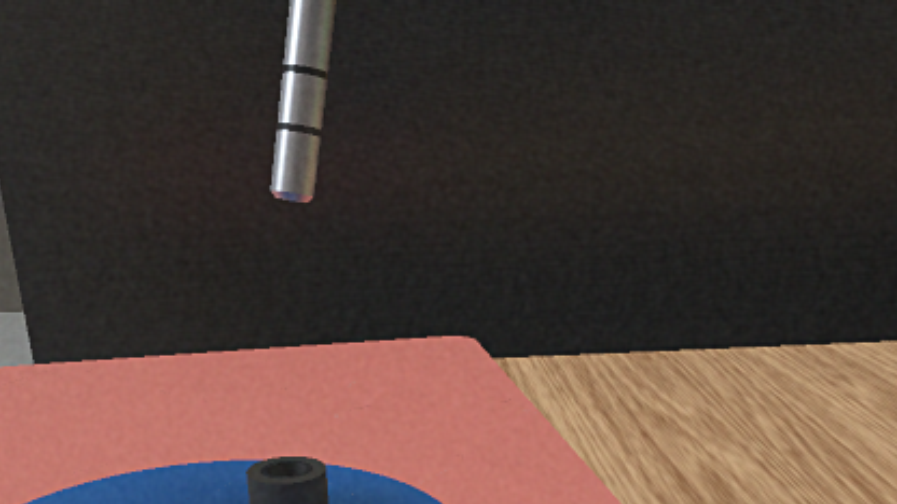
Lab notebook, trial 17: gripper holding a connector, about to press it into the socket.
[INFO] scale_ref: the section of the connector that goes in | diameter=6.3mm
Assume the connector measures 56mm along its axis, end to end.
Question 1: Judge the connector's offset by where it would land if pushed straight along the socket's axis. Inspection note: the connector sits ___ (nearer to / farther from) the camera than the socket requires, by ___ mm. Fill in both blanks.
Farther from, 2.7 mm

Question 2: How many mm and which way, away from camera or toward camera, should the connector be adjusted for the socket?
2.7 mm toward the camera.

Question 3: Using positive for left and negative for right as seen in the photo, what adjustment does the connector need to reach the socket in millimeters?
+4.0 mm

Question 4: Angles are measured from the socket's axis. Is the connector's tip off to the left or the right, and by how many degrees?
The left, 11°

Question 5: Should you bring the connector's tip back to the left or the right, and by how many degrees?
The right, 11°

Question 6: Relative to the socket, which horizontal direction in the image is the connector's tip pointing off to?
Left

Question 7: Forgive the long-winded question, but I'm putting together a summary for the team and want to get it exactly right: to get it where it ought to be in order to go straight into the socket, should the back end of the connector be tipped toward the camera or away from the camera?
Toward
